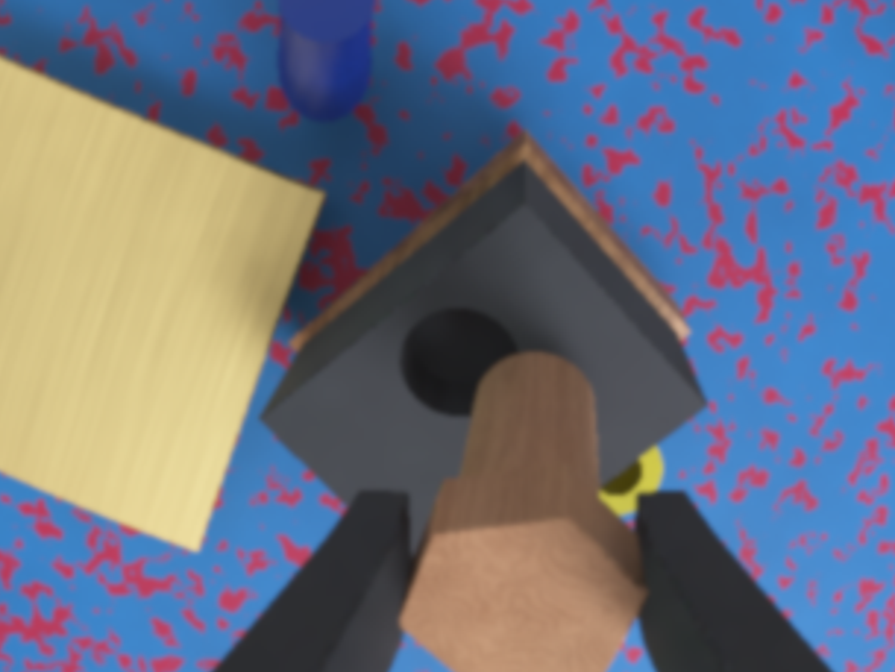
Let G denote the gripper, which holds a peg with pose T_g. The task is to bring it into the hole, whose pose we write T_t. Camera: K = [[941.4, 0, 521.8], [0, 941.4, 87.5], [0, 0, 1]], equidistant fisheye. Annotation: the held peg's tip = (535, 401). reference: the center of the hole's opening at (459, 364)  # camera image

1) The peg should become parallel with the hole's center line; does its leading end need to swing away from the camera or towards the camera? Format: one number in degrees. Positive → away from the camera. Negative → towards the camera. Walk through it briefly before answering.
Leading end at (535, 401)
50 mm back along its center line: (525, 535)
If it were straight, that would be at (539, 533)
The difference has a component of 2.5 px away from the camera
At about 5.06 px/mm, that's 2.5 / 5.06 = 0.5 mm
Its back end leans asin(0.5 / 50) = 1° that way, so its leading end points towards the camera
=> 1
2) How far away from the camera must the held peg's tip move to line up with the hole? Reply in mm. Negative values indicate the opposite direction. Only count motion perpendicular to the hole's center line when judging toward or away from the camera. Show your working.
Leading end at (535, 401), hole at (459, 364)
Gap along the axis ≈ 0.6 mm
Pushed straight in, it lands at (535, 400)
Its miss has a component of 32.0 px away from the camera
Scale that way ≈ 4.34 px/mm
Offset = 32.0 / 4.34 = 7.4 mm
=> -7.4
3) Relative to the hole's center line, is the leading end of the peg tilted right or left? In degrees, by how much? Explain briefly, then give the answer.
Leading end at (535, 401)
50 mm back along its center line: (525, 535)
If it were straight, that would be at (539, 533)
The difference has a component of 13.3 px left
At about 6.3 px/mm, that's 13.3 / 6.3 = 2.1 mm
Its back end leans asin(2.1 / 50) = 2° that way, so its leading end points right
=> Right, 2 degrees
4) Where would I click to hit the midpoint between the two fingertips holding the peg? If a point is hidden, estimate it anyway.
(522, 546)
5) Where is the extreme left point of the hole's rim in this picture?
(399, 359)
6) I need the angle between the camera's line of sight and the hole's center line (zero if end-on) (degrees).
24 degrees
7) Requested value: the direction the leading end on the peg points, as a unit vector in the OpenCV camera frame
[0.04, -0.12, 0.99]
